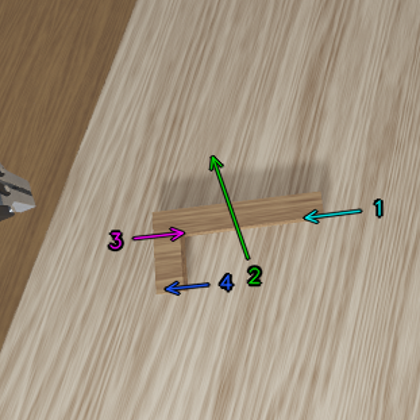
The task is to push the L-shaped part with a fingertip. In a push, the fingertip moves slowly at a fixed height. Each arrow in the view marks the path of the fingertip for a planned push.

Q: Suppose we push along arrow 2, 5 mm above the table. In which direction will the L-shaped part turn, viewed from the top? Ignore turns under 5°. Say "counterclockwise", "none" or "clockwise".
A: counterclockwise
